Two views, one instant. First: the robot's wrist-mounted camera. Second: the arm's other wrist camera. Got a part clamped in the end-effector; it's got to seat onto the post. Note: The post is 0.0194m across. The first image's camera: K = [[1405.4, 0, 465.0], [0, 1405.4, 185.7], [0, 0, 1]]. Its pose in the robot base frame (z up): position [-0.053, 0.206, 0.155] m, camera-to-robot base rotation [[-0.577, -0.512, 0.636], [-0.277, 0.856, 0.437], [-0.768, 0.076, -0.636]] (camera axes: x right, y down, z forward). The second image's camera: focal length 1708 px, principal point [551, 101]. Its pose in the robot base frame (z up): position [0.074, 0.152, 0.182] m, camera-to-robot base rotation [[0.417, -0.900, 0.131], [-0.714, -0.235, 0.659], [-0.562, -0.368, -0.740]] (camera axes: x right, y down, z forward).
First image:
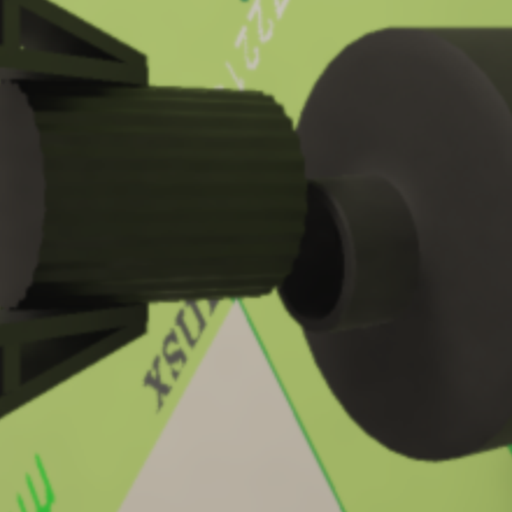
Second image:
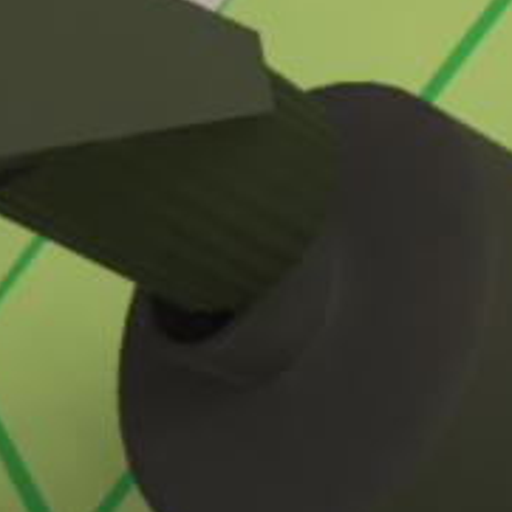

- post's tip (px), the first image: [308, 257]
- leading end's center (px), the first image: [254, 193]
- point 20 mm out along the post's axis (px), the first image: [163, 275]
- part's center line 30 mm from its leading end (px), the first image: [19, 194]
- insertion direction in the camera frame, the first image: [0.77, -0.08, 0.64]
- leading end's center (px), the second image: [239, 195]
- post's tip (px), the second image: [203, 273]
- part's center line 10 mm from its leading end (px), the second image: [176, 158]
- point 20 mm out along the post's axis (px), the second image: [59, 215]
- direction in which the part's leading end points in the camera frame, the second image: [0.50, 0.43, 0.76]
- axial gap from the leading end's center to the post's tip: 3.6 mm
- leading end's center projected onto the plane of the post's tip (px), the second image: [262, 206]
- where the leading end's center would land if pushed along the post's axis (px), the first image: [278, 191]
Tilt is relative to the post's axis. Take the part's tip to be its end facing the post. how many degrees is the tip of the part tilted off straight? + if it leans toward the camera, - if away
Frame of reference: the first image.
+2°
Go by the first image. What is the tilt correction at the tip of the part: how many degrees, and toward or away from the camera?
2° away from the camera
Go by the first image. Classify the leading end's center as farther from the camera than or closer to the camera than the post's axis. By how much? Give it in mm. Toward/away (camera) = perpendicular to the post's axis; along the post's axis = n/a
farther, 5.2 mm
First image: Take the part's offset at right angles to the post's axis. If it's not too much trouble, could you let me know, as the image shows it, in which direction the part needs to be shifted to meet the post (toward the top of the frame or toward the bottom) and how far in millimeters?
Toward the bottom of the frame, 8.6 mm
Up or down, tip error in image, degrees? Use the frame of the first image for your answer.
Down 5°
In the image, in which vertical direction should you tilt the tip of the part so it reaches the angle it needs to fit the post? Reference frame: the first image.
Up
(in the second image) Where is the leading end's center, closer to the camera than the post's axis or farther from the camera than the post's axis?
closer
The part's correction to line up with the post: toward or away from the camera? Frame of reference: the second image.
Away
